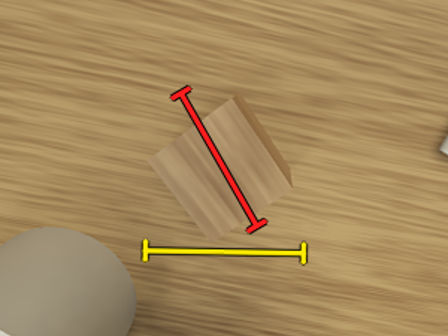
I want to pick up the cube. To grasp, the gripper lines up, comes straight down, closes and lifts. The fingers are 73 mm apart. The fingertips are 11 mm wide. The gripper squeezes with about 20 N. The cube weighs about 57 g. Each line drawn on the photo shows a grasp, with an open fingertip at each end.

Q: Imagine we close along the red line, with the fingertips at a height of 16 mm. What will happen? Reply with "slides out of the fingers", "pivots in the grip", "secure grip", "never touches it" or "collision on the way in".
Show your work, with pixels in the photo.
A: Open fingertips: (180, 93) and (256, 225)
Way in: clear.
The fingers overlap it by 30 mm from their tips.
Width at the pads: 47 mm
Once gripped, the pads press on it about 5° from head-on.
Weight: about 57 g
Center of mass: (225, 165), 3 mm horizontally from the middle of where it's gripped
The pads can hold that.
Answer: secure grip
